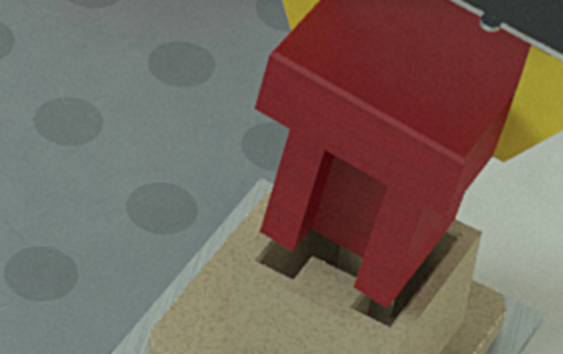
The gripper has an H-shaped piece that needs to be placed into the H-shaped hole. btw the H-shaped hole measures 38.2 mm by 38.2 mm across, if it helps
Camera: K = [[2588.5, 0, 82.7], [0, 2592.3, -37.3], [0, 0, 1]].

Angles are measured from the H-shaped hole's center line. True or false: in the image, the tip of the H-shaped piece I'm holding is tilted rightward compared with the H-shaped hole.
False

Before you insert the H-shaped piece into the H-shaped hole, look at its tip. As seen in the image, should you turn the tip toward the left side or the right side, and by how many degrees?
The right side, 6 degrees

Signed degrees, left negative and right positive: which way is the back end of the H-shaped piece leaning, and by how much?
+6°

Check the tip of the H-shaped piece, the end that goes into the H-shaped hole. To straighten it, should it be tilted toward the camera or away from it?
Toward the camera

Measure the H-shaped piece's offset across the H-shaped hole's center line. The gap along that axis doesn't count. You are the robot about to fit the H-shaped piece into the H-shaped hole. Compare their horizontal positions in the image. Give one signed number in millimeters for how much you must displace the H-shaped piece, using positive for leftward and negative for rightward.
-1 mm

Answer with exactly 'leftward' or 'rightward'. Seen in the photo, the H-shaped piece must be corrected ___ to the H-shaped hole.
rightward

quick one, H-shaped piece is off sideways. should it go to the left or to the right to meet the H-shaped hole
to the right
